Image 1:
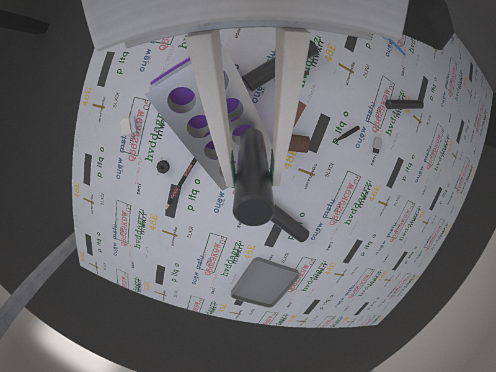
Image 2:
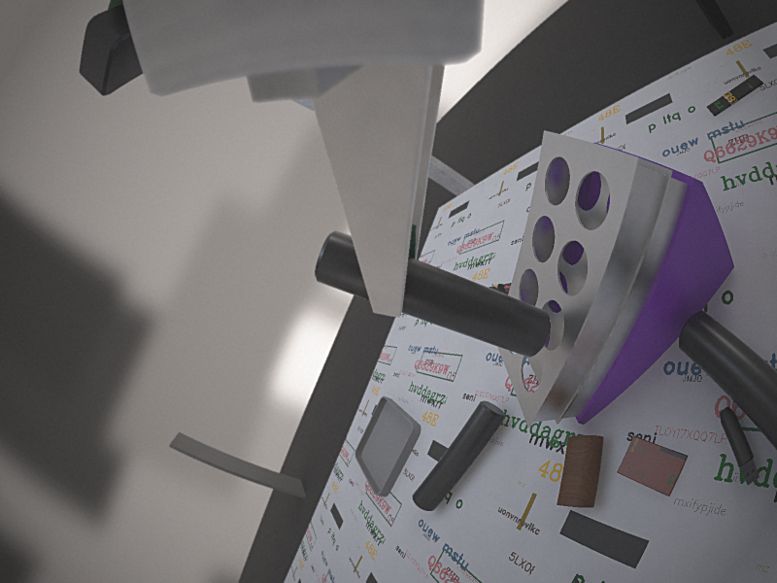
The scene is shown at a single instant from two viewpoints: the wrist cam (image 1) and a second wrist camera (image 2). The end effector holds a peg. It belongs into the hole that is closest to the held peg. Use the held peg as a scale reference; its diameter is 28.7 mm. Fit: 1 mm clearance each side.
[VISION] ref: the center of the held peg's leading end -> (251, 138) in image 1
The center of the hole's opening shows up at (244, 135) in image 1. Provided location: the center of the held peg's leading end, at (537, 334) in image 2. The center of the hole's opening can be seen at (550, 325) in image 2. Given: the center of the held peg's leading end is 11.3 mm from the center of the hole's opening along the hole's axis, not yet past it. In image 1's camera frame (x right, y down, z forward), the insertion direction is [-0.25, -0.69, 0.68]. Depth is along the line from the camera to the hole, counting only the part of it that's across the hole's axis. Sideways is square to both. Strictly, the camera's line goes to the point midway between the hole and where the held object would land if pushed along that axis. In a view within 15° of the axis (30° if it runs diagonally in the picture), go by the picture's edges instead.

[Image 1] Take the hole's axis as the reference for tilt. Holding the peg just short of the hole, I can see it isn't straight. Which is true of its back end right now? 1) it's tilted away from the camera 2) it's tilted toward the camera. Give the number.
2

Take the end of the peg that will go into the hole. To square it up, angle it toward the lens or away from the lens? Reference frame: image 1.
Toward the lens

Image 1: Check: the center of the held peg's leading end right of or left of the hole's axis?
right

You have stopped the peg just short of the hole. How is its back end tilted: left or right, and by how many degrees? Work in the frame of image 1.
Left, 9°

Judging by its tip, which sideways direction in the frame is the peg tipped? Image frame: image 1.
Right

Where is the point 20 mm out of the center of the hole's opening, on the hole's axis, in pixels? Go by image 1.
(248, 144)

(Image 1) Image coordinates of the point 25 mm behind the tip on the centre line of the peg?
(252, 147)

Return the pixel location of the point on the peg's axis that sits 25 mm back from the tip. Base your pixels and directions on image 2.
(502, 320)

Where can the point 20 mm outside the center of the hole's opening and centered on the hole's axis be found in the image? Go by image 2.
(522, 325)

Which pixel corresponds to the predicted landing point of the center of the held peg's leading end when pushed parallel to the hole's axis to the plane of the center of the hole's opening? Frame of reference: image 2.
(553, 334)

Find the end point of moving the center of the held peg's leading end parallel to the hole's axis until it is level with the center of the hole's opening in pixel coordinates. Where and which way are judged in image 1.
(249, 134)

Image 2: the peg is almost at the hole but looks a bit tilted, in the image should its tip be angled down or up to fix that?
its tip should be angled up.
